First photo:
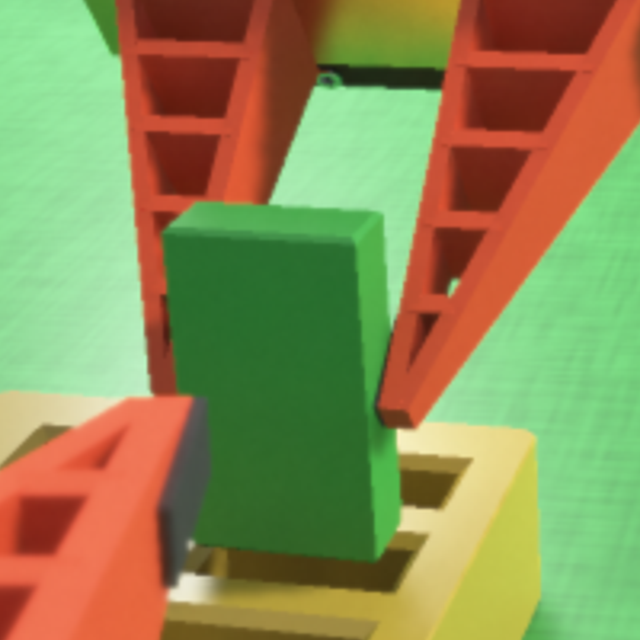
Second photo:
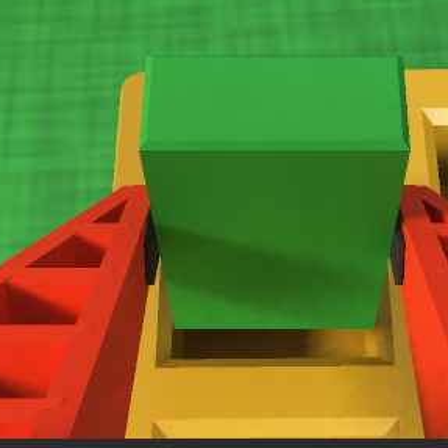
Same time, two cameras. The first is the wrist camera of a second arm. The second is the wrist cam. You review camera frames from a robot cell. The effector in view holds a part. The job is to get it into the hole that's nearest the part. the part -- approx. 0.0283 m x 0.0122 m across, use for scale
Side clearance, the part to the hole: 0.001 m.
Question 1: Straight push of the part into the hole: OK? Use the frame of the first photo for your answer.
No. Shift the part 0.9 mm away from the camera. Then slide it straight in.
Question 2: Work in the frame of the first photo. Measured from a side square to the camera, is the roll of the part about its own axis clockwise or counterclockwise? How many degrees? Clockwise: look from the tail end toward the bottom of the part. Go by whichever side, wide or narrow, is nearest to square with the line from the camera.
Clockwise, 22.1°
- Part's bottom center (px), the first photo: (298, 537)
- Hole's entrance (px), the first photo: (302, 552)
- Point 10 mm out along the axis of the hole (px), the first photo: (297, 492)
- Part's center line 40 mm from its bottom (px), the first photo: (277, 285)
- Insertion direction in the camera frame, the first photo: [0.03, 0.93, 0.37]
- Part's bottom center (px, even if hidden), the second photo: (274, 291)
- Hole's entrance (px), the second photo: (274, 307)
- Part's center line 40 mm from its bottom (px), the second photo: (274, 146)
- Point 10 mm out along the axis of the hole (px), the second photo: (274, 278)
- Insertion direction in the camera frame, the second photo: [0.00, 0.54, 0.84]
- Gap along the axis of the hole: 3.2 mm
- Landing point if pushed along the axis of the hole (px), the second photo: (274, 300)
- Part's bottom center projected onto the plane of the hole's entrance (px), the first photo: (300, 556)
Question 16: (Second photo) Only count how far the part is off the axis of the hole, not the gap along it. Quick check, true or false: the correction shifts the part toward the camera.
True
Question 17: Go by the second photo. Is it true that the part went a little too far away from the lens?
Yes
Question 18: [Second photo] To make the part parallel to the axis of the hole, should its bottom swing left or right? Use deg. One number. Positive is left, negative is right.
0.0
